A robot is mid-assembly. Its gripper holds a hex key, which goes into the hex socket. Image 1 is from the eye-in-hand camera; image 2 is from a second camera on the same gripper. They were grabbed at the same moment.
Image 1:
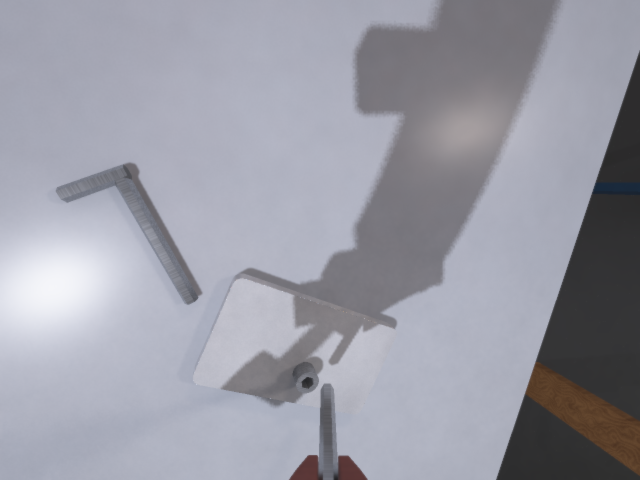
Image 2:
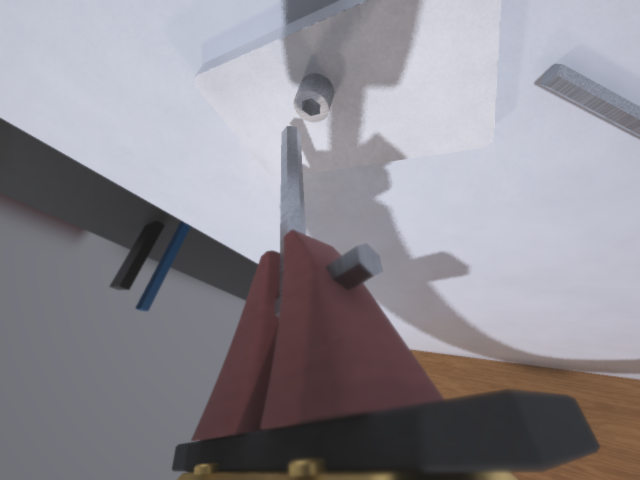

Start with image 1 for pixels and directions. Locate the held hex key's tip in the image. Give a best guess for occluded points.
(327, 388)
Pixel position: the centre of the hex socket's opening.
(307, 382)
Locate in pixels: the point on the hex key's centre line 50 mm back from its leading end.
(328, 458)
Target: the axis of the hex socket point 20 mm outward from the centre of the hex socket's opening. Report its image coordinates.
(316, 406)
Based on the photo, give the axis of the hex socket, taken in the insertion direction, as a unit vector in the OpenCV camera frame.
[-0.29, -0.19, 0.94]
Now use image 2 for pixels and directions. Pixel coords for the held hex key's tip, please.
(291, 133)
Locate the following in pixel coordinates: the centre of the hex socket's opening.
(311, 107)
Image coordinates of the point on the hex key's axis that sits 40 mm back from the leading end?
(292, 204)
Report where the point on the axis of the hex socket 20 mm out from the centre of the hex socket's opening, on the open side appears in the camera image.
(298, 143)
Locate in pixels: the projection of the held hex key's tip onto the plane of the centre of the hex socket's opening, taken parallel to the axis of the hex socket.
(296, 120)
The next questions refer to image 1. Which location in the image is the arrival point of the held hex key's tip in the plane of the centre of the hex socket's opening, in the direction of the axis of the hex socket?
(323, 380)
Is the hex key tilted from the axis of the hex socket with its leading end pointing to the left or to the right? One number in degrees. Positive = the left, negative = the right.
-14
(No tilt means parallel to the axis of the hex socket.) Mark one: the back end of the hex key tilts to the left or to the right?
left
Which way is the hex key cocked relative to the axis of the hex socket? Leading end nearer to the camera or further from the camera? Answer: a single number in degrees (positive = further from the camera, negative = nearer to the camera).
13
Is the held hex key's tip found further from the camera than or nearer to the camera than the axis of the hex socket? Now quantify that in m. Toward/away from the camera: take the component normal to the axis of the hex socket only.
further, 0.004 m
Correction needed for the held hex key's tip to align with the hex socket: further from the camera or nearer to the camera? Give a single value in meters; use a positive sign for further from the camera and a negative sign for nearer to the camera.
-0.004
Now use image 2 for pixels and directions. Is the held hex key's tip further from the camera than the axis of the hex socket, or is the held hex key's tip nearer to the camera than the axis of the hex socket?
further
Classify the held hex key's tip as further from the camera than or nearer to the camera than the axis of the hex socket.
further
